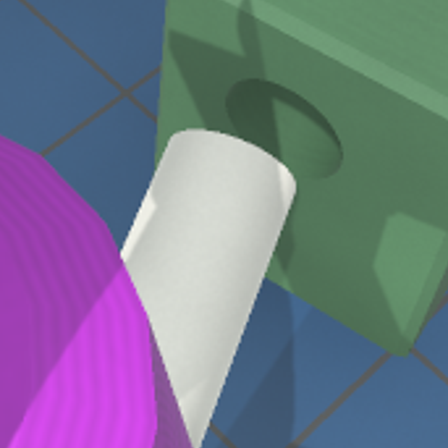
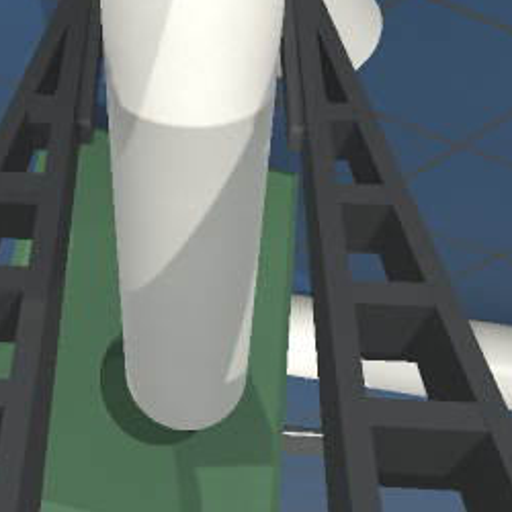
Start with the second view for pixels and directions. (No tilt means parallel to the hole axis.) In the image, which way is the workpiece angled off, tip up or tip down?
Tip down
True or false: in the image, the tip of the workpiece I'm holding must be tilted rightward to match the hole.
False
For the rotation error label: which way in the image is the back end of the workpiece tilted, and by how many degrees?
Left, 11°
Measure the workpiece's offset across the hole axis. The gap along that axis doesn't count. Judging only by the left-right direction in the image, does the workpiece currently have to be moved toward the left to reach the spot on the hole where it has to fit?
Yes
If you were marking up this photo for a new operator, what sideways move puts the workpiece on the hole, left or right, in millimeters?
Left, 2.9 mm
